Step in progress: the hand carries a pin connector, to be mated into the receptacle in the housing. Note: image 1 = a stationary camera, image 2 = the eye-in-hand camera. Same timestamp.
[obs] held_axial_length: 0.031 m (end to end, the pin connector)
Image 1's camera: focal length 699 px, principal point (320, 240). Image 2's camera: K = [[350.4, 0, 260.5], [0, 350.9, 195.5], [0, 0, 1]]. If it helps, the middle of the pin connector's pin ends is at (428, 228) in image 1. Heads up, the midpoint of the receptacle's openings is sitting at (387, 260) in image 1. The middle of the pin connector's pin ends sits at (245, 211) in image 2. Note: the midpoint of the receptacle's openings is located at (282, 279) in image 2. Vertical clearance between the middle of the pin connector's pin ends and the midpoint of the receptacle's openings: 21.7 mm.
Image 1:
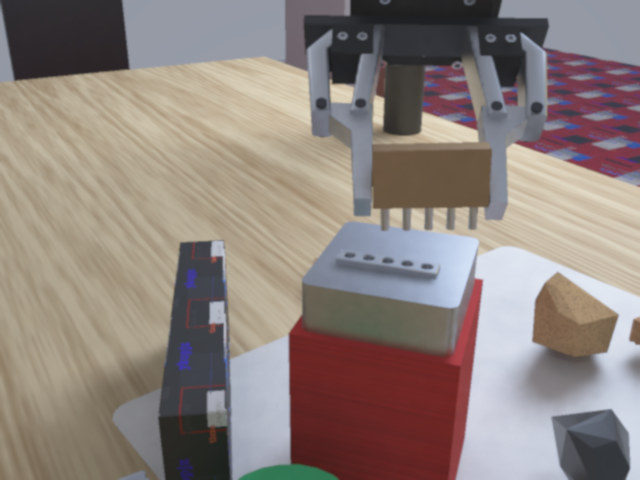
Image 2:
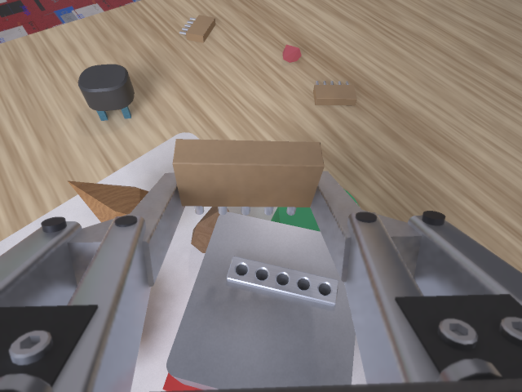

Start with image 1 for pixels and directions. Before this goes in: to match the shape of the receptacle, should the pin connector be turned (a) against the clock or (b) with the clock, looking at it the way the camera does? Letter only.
b
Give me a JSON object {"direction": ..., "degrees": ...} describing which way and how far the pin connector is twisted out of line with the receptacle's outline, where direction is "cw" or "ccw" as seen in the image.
{"direction": "ccw", "degrees": 15.2}
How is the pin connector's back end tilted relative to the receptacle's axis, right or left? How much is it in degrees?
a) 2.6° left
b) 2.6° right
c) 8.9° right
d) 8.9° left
a
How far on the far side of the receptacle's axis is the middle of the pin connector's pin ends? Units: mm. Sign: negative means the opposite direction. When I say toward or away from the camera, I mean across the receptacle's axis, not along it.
-15.6
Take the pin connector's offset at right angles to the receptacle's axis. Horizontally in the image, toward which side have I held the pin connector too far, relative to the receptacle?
The right.
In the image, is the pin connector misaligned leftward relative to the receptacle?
No
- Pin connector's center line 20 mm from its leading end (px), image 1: (429, 177)
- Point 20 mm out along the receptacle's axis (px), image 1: (389, 214)
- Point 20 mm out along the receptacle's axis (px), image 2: (287, 256)
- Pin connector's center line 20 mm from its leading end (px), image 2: (247, 176)
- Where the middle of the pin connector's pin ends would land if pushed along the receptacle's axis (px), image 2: (246, 239)
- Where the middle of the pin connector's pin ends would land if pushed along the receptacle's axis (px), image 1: (424, 281)
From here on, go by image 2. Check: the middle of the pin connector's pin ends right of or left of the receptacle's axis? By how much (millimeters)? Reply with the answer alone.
15.3 mm left
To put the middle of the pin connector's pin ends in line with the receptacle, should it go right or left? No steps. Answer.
Right
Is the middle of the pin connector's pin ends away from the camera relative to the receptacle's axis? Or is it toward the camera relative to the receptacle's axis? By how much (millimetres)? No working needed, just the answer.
15.2 mm away
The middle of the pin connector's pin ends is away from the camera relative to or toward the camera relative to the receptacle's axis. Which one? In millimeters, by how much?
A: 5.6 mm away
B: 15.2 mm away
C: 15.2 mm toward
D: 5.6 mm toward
B
